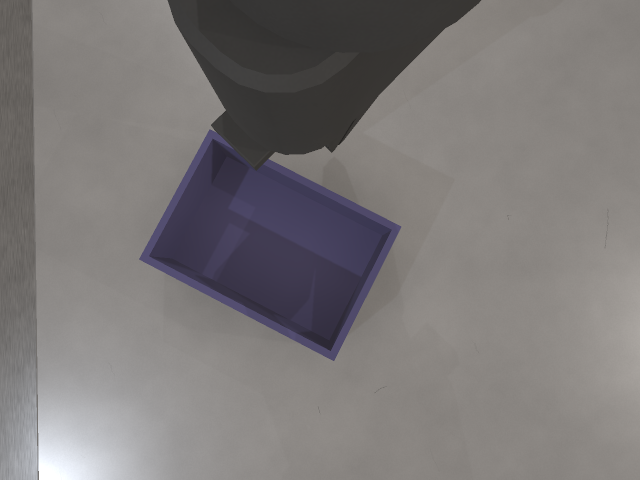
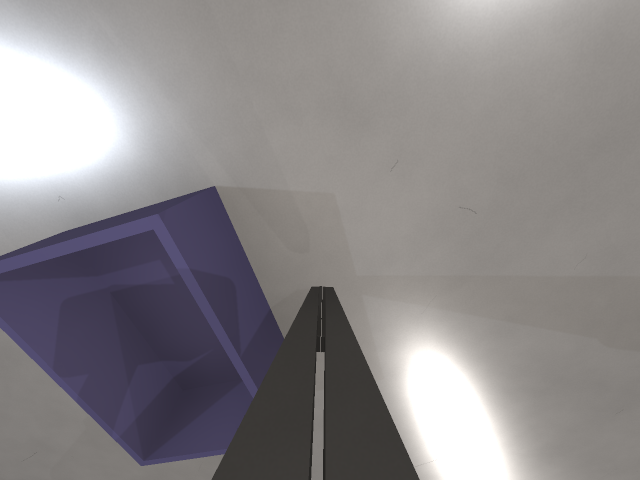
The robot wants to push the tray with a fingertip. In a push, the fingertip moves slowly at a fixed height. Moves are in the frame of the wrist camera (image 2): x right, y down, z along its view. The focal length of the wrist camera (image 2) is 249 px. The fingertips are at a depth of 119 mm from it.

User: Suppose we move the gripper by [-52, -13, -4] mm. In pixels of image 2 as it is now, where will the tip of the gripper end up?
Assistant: [209, 265]

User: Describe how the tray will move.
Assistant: It slides, and turns counterclockwise by about 20° (seen from above).

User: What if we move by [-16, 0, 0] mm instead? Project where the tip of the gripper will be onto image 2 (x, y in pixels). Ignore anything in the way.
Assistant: [288, 293]

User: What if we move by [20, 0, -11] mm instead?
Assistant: [368, 298]
